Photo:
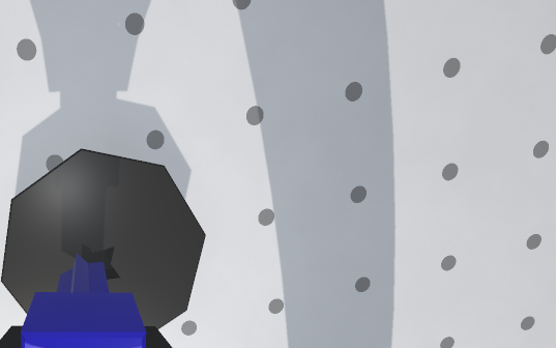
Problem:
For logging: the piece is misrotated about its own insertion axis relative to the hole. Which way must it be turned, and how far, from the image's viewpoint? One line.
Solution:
counterclockwise 12.6 degrees
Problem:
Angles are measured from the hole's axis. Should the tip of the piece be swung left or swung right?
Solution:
It should be swung left.
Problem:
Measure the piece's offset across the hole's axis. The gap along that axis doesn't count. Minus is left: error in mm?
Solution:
-7 mm
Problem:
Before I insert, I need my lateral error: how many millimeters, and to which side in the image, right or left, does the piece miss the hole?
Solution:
7 mm, left
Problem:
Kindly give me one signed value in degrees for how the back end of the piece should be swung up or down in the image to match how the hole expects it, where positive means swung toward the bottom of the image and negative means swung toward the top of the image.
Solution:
-3.5°
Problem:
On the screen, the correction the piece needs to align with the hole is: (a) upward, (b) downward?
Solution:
(a) upward
